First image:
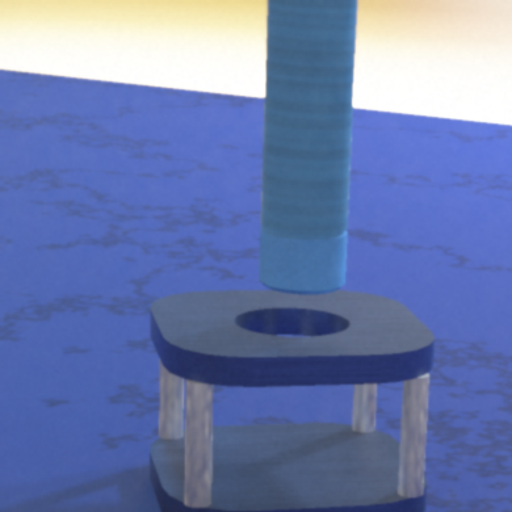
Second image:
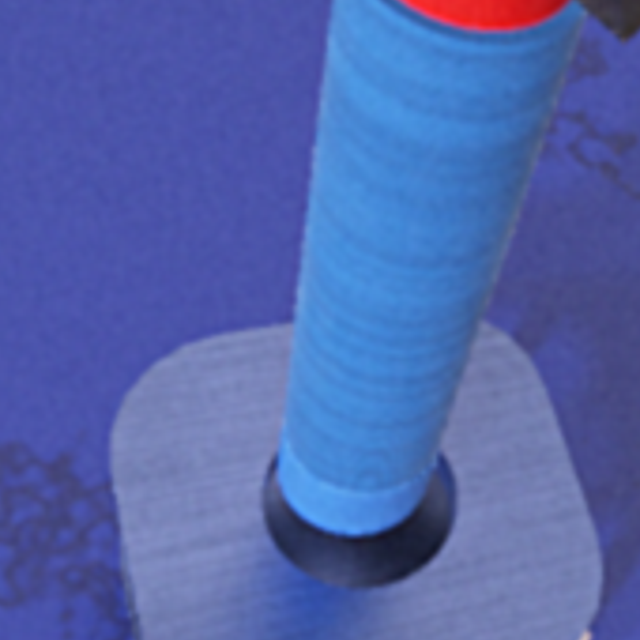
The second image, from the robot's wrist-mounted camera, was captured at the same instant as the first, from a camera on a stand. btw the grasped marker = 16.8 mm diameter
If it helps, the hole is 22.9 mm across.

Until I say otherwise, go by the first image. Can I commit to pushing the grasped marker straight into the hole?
Yes. It's lined up and straight, so guide it straight in.

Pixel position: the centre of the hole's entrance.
[292, 321]

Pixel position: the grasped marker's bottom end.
[302, 285]

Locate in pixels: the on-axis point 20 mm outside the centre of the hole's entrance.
[295, 222]

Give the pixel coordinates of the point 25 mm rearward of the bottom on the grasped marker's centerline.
[306, 159]

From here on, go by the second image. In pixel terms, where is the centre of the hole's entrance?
[362, 497]

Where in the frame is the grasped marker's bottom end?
[354, 468]

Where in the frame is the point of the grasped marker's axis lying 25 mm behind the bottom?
[379, 360]

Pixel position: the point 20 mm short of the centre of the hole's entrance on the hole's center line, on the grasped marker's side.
[382, 422]

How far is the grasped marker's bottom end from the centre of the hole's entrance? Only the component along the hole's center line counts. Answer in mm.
7.6 mm

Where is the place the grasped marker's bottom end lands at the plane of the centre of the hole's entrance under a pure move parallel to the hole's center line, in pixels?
[347, 495]

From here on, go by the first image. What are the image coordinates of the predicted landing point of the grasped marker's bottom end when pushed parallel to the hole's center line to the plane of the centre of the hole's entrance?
[300, 322]
